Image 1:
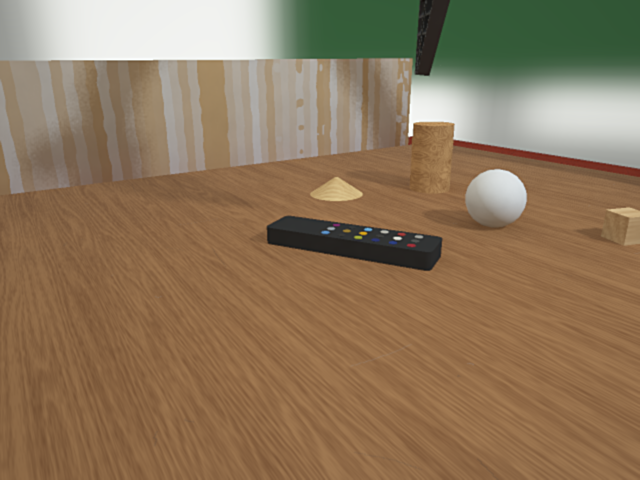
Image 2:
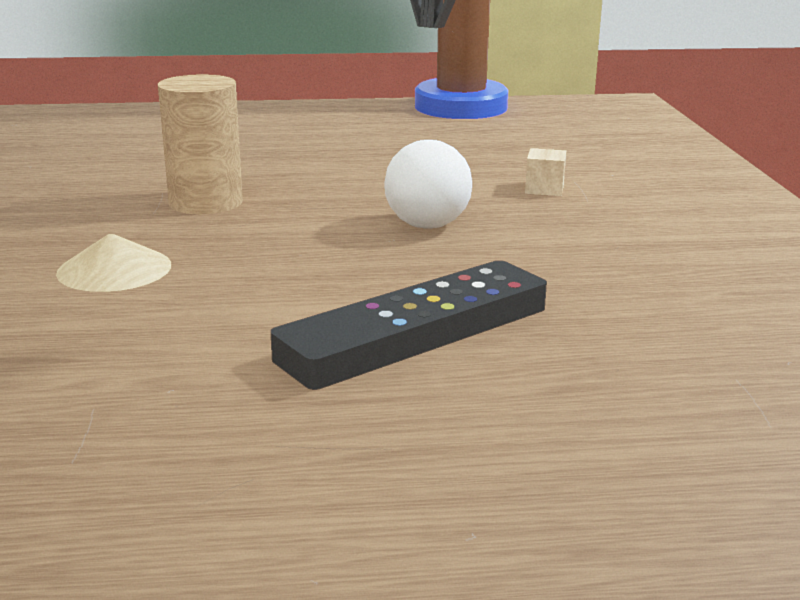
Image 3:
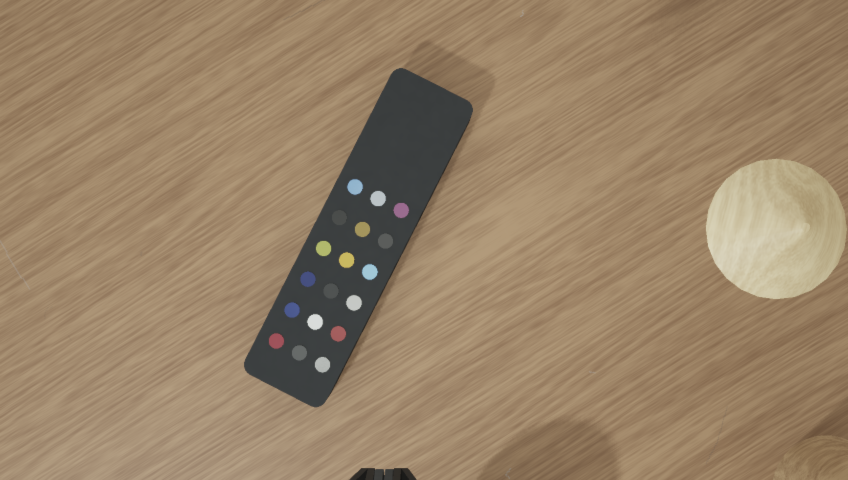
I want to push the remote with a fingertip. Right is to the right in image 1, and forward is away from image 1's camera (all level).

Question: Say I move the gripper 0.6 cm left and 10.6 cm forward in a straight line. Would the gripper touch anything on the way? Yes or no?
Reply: No
